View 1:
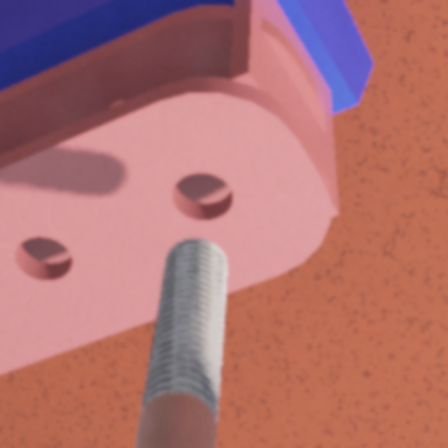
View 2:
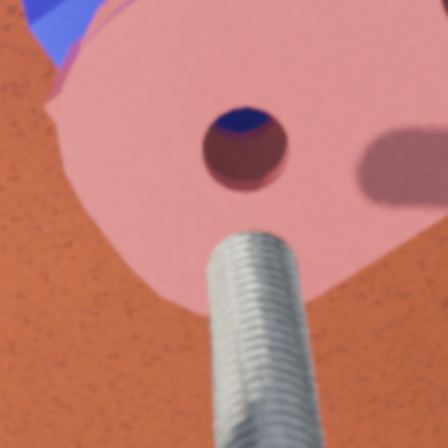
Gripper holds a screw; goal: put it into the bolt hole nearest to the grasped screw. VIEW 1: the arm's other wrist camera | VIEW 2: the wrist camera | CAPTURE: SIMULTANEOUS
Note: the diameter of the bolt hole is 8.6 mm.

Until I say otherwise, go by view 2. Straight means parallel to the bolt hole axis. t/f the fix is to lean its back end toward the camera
true

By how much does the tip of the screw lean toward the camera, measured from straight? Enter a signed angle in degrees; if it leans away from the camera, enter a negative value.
12°

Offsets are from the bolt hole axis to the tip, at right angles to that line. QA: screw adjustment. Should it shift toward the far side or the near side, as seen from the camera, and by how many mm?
Near side, 5.1 mm

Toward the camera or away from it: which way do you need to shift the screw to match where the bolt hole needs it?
Toward
